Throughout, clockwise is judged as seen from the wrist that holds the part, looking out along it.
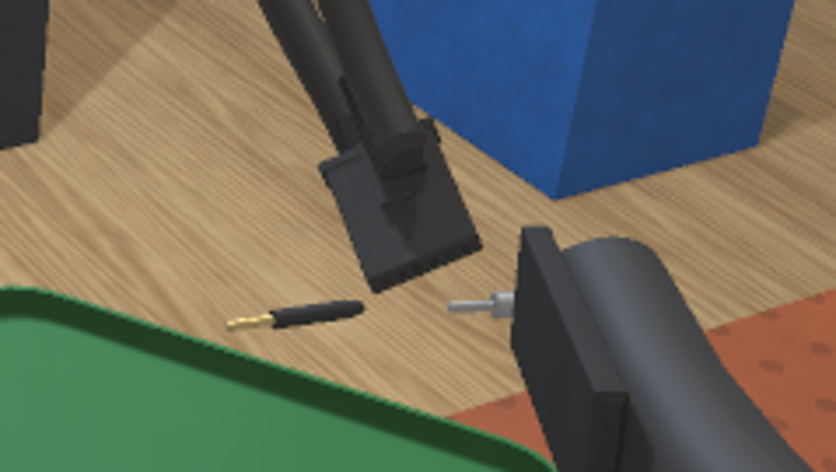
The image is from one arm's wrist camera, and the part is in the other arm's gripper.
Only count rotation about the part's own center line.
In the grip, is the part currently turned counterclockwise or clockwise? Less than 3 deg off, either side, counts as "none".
clockwise

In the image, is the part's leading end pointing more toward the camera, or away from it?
toward
